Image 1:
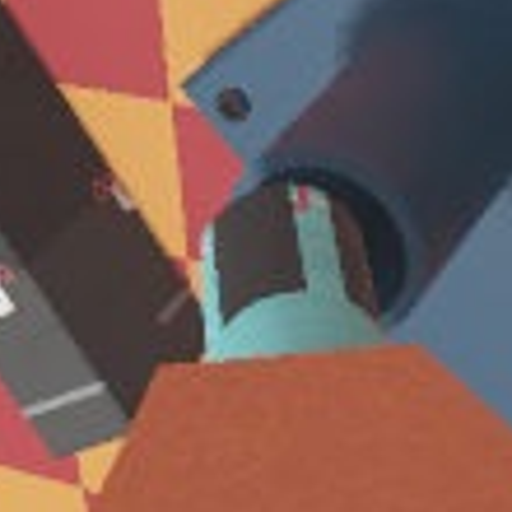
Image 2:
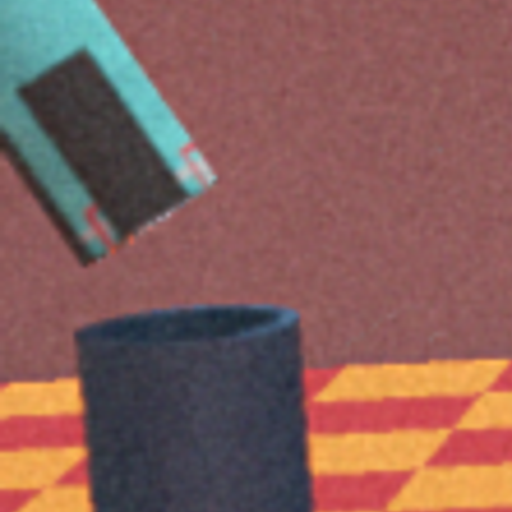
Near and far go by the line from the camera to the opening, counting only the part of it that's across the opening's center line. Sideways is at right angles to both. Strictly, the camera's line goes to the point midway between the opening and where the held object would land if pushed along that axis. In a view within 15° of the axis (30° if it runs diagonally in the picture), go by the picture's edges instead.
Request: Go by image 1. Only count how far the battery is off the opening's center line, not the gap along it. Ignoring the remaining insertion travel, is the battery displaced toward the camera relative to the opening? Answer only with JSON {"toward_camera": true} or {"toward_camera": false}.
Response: {"toward_camera": true}

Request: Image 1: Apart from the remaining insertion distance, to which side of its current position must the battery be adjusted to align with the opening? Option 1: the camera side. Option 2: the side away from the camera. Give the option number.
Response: 2

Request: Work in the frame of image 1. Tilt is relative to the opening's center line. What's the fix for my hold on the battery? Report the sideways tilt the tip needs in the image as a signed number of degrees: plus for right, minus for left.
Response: 25°

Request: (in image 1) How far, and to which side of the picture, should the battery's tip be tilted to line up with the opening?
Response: 25° to the right

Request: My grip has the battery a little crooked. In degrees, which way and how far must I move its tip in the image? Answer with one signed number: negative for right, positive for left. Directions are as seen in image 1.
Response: -25°

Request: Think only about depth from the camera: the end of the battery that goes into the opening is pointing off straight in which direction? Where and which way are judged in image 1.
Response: Away from the camera

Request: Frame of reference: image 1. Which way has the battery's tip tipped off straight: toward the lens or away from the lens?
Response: Away from the lens, by 18°.

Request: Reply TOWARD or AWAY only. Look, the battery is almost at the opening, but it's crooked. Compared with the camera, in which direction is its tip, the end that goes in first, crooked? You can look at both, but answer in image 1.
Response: AWAY
